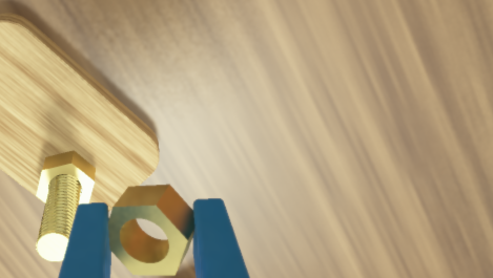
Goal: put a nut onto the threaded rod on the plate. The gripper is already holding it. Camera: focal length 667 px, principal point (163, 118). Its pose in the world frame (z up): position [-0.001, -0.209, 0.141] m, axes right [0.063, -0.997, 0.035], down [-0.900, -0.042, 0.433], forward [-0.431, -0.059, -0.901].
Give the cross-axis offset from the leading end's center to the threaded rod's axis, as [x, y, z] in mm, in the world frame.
[-30.6, 25.0, 0.0]

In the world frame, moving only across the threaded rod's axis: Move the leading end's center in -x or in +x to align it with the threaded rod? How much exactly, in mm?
-x, 31 mm

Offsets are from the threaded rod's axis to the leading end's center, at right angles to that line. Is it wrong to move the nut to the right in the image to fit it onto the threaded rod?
Yes

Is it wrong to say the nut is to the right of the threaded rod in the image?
No

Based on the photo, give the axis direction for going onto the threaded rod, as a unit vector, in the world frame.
[0.00, 0.00, -1.00]

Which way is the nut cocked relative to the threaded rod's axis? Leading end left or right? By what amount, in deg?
Right, 21°

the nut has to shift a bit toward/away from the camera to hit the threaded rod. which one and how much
away, 32 mm

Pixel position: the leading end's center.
(158, 218)

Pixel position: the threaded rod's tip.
(54, 247)

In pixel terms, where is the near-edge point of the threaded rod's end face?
(55, 232)

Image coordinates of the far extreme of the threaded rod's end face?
(53, 262)

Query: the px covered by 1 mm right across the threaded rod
3.8

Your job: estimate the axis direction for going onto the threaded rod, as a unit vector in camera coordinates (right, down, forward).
[-0.04, -0.43, 0.90]

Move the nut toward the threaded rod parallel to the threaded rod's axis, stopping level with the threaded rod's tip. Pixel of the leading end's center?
(155, 149)
